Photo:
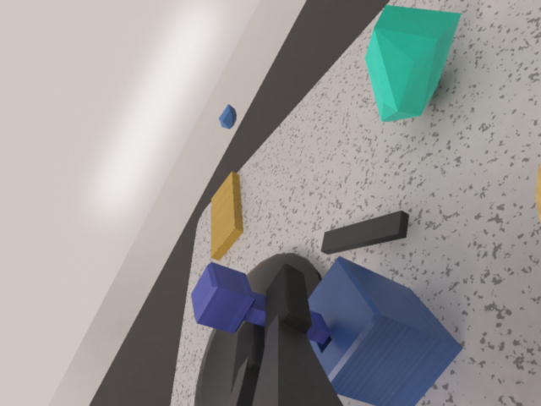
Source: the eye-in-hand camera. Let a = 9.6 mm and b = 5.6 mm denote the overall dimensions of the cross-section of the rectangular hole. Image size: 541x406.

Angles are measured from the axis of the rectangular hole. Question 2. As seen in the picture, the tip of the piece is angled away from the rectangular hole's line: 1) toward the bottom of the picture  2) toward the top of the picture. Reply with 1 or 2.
2
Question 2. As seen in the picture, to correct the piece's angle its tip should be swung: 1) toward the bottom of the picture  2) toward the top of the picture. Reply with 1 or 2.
1
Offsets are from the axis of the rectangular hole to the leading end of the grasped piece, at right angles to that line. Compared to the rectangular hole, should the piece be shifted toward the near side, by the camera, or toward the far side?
Toward the far side, 2.8 mm.
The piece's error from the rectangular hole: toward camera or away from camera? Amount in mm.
Toward camera, 2.8 mm.
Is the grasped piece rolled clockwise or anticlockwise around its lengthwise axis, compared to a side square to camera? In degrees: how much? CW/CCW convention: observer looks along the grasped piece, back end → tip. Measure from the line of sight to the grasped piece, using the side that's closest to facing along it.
30 deg clockwise
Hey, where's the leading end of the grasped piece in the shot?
[322, 329]
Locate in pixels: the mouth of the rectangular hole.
[321, 336]
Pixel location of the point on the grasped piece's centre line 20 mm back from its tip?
[266, 311]
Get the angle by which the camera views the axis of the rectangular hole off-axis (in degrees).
54
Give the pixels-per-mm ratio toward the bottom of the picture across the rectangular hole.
3.3
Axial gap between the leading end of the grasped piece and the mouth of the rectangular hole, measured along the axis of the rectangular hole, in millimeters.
2.3 mm
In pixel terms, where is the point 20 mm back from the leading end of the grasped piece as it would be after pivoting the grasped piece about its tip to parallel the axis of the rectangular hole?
[268, 309]
